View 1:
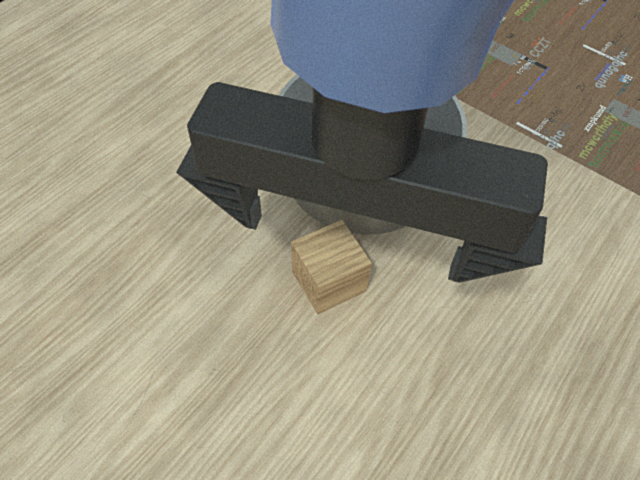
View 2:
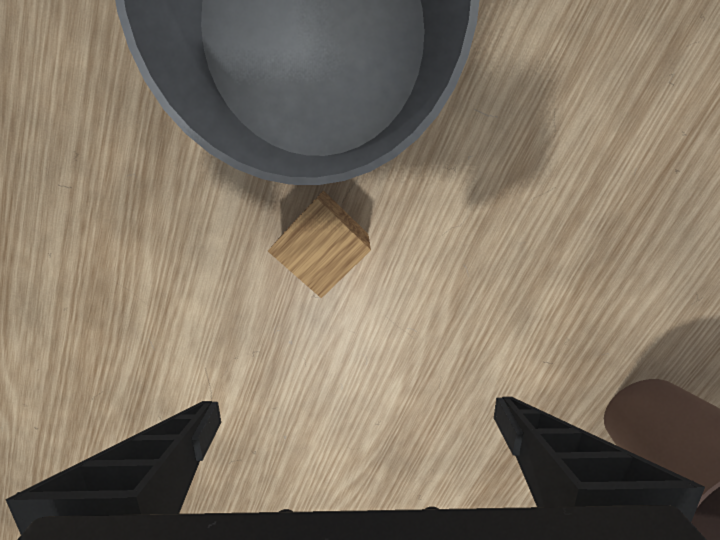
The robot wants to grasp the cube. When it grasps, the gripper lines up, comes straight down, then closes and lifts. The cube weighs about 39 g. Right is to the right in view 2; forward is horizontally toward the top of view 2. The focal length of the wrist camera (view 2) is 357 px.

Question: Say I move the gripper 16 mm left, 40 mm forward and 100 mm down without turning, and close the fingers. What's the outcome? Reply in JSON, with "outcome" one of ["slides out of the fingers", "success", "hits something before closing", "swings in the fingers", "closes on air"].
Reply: {"outcome": "success"}

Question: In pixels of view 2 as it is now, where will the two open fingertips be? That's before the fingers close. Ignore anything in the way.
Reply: (245, 243) and (415, 241)

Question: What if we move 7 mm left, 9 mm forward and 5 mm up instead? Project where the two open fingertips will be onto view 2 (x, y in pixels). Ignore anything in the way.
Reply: (191, 401) and (483, 396)

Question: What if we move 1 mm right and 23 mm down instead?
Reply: (240, 375) and (477, 372)

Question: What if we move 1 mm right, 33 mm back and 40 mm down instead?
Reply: (258, 410) and (460, 406)

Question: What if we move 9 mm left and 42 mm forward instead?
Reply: (177, 309) and (482, 305)
